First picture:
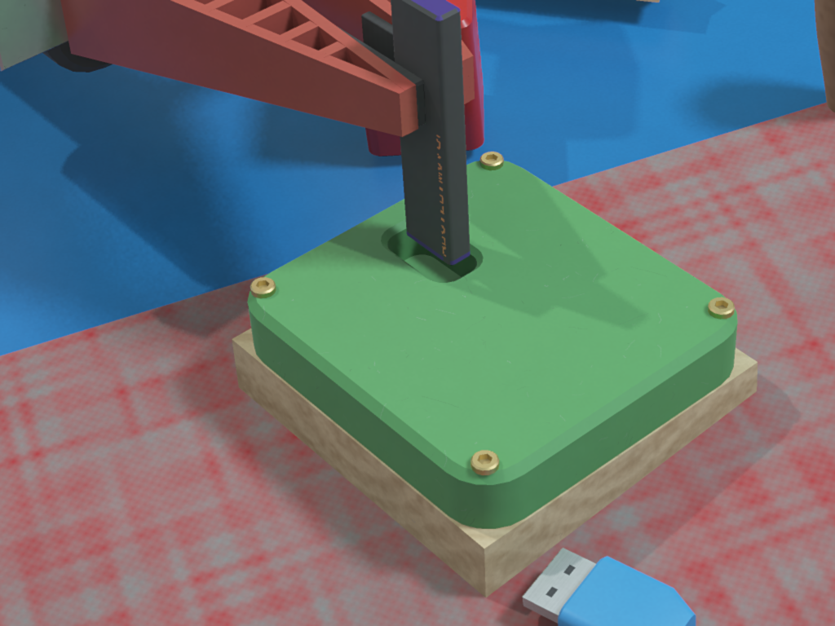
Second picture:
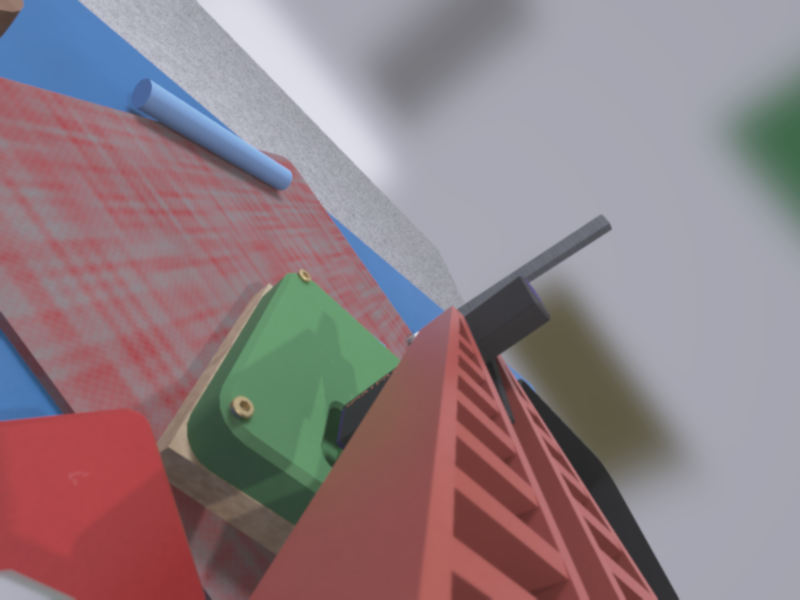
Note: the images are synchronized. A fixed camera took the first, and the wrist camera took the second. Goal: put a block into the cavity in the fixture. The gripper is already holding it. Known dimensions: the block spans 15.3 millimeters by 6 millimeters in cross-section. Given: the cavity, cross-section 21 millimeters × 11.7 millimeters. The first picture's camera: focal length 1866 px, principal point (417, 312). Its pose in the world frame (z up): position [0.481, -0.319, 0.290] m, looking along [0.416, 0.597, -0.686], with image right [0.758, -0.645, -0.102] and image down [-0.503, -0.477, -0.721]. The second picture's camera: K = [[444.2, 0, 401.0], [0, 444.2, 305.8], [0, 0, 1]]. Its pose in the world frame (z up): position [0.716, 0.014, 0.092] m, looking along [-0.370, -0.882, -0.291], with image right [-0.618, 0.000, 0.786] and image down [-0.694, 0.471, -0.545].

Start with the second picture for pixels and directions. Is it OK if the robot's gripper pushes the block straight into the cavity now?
Yes. It's lined up and straight, so push it straight in.

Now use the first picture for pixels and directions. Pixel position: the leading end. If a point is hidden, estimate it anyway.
(438, 245)

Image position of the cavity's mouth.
(431, 248)

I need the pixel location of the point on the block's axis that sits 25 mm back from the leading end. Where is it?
(433, 151)

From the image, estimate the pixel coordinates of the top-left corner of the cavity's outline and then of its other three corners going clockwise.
(379, 238), (420, 215), (484, 259), (442, 283)

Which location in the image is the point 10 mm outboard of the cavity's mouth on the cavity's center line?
(429, 211)

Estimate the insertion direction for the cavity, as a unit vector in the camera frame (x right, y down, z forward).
[0.05, 0.75, 0.65]

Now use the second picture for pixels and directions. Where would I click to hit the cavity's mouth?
(344, 438)

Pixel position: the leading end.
(346, 430)

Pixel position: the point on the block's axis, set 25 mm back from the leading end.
(415, 381)

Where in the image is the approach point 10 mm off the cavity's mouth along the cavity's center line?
(371, 419)

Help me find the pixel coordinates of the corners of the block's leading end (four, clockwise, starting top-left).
(342, 408), (354, 417), (349, 455), (336, 445)

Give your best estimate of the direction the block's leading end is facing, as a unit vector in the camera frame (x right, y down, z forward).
[-0.74, 0.59, 0.31]

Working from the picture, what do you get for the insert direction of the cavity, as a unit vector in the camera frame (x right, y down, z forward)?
[-0.74, 0.59, 0.32]

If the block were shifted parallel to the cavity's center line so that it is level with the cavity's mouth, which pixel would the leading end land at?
(343, 432)

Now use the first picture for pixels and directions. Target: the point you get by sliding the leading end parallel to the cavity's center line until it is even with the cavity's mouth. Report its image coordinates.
(438, 250)

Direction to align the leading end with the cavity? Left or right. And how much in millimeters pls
1.5 mm left

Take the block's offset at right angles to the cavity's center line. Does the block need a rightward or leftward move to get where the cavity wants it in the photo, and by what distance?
Leftward, 1.5 mm
